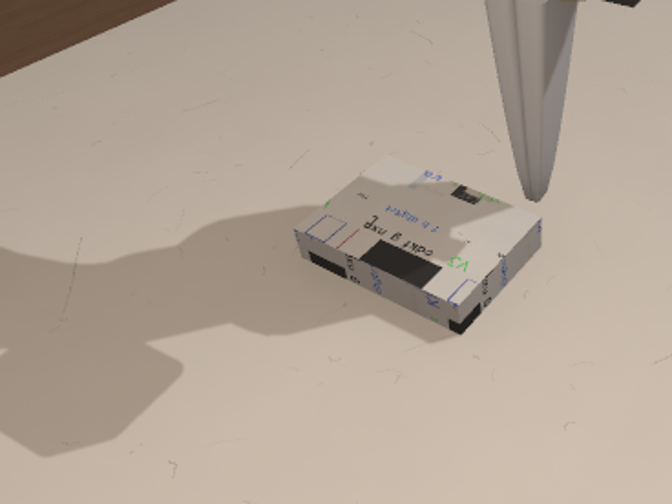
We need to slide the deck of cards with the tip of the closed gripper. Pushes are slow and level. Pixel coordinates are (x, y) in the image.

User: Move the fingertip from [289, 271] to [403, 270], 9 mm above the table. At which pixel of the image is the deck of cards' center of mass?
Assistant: [420, 237]

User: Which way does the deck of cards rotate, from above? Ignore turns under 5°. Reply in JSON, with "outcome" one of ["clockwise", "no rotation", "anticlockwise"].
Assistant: {"outcome": "anticlockwise"}
